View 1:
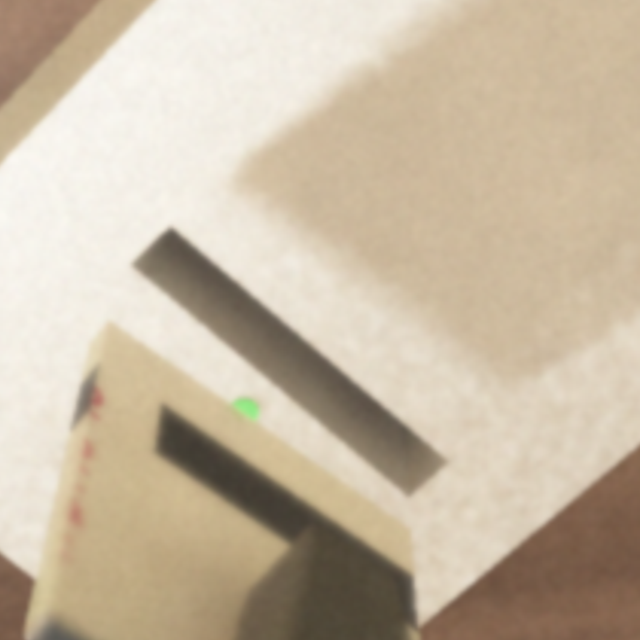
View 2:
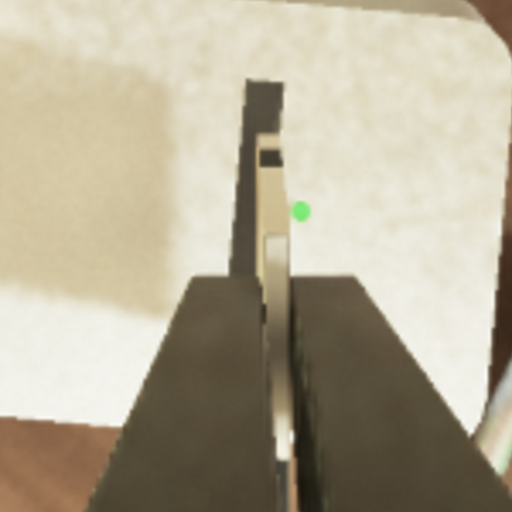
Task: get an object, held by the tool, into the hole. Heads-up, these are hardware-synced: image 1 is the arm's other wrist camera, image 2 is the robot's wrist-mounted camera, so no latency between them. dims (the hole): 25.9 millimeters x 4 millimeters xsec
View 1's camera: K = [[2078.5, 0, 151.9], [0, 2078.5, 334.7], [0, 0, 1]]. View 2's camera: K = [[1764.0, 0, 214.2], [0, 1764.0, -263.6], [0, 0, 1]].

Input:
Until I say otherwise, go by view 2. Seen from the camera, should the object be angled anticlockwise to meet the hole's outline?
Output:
No

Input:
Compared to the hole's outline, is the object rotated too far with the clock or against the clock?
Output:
against

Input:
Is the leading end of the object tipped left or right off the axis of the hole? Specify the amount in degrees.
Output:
0 degrees

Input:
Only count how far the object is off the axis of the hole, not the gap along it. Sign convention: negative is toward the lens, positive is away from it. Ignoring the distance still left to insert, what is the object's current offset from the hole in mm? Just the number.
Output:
2

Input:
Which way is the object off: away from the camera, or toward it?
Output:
away
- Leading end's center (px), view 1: (252, 436)
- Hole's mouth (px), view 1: (292, 365)
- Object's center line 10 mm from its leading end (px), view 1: (247, 519)
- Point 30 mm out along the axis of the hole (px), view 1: (289, 621)
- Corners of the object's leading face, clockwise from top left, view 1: (109, 318), (410, 527), (389, 548), (89, 342)
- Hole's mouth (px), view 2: (253, 206)
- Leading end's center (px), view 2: (269, 257)
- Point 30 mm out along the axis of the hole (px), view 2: (259, 305)
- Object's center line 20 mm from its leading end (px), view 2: (274, 332)
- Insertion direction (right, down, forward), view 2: [0.01, -0.01, 1.00]
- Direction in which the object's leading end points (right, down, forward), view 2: [0.01, -0.02, 1.00]
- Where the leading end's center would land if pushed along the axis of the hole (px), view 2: (266, 227)
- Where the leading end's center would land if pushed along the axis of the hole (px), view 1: (256, 361)

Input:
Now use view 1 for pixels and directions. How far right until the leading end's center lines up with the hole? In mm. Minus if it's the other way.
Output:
2

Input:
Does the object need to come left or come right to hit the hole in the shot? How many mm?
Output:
Right, 2 mm

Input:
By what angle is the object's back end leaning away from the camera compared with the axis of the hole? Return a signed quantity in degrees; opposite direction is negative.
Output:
0

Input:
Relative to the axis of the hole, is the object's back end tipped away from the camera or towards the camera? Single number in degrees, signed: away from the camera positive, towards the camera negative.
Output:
0
